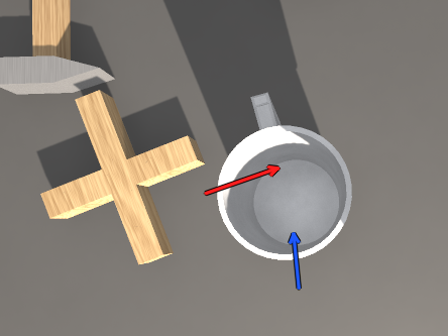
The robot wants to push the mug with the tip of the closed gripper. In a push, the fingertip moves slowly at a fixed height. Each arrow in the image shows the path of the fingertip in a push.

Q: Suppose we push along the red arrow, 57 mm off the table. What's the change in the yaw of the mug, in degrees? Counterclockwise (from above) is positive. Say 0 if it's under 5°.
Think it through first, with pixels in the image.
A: The push goes from (205, 193) to (277, 168).
In the image, it goes mostly right.
The center of mass is at (290, 191).
The push's line passes above the center of mass.
Pushing right, above the center of mass, turns it clockwise.
Answer: -35
